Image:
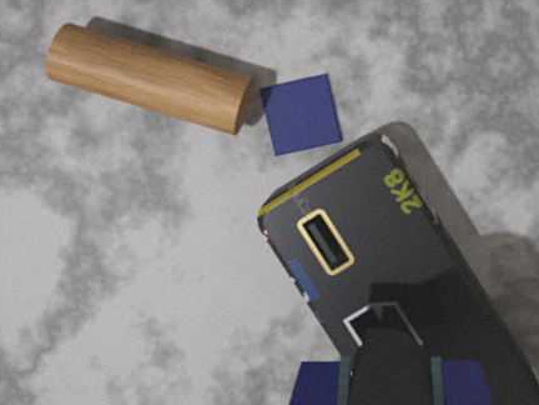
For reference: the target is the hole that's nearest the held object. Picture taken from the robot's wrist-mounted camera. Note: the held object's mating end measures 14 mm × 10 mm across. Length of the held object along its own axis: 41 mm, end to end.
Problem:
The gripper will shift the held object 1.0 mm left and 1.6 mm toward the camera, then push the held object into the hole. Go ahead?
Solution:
Not yet. Roll the held object 32 deg counterclockwise, as seen from its back end. Then make that move, and push it straight in.
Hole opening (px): (385, 336)
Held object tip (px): (390, 360)
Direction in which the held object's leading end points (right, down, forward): [0.00, -0.08, 1.00]
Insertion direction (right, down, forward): [0.00, -0.08, 1.00]
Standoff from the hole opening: 8.7 mm
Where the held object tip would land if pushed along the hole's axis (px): (390, 343)
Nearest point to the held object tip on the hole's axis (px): (385, 353)
